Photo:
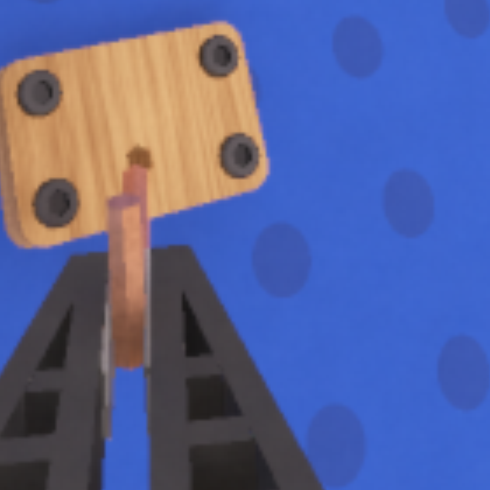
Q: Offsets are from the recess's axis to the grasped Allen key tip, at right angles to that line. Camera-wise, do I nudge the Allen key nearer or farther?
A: farther
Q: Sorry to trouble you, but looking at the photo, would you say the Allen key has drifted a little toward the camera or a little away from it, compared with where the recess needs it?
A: toward
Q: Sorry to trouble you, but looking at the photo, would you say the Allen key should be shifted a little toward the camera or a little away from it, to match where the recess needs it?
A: away
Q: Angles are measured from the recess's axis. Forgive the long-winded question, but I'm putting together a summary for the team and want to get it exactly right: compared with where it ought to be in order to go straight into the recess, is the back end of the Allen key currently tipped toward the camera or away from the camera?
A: Toward
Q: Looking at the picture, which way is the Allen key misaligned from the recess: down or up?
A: Down
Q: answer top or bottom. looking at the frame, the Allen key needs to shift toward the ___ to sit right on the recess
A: top
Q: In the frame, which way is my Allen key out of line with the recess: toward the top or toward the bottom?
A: bottom
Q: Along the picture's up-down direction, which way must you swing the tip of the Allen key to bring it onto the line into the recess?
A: Downward
